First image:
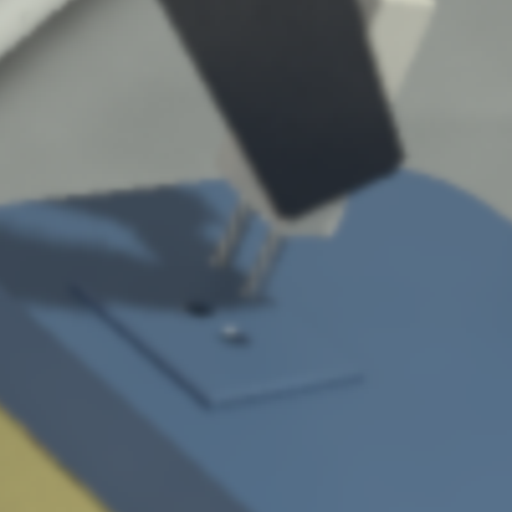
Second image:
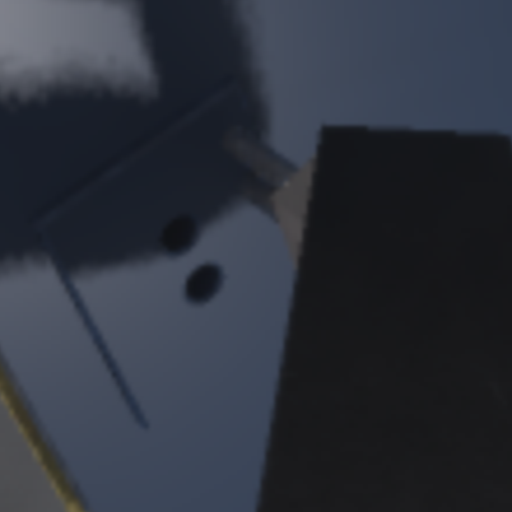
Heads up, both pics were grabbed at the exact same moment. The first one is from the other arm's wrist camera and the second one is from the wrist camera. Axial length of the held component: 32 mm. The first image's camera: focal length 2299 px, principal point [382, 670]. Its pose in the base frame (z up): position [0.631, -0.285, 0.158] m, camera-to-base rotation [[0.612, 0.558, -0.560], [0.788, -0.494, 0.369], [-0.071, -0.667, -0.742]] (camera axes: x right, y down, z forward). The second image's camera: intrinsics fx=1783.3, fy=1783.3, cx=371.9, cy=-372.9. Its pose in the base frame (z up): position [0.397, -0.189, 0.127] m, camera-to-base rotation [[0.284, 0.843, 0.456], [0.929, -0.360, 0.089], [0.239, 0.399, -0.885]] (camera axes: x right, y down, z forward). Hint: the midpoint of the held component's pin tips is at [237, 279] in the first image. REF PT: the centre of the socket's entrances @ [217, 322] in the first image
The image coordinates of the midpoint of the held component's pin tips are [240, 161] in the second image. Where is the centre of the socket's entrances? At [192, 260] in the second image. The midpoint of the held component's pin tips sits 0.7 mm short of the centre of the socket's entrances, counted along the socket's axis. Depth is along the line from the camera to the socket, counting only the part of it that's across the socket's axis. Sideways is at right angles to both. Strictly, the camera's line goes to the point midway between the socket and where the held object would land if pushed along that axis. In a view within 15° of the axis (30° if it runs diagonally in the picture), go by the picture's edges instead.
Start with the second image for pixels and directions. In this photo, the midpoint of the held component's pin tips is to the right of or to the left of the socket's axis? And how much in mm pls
Right, 7 mm
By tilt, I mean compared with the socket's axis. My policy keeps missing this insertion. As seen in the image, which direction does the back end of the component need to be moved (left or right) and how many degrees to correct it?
Left, 6 degrees
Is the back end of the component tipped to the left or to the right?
right
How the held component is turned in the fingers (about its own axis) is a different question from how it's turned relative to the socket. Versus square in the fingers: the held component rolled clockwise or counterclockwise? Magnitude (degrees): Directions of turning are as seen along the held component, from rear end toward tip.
Counterclockwise, 21°
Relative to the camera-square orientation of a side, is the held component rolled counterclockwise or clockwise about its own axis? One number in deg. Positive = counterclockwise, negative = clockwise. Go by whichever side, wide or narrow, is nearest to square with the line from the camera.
-22
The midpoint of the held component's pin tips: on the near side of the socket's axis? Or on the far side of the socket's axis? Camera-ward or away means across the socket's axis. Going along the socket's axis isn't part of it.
Near side
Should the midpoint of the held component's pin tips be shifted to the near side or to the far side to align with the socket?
Far side
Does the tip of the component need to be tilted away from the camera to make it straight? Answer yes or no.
yes
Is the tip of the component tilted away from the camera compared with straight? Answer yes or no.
no
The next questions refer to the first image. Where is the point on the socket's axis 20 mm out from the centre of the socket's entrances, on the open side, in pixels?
[259, 111]
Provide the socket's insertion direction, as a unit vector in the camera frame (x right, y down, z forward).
[-0.21, 0.80, 0.56]
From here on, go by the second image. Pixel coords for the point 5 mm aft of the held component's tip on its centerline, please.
[286, 195]
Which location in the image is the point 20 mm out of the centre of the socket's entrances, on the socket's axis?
[342, 426]
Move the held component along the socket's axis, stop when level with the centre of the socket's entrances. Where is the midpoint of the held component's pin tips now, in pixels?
[236, 156]
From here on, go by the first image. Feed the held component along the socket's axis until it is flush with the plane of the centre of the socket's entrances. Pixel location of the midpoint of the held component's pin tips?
[236, 286]
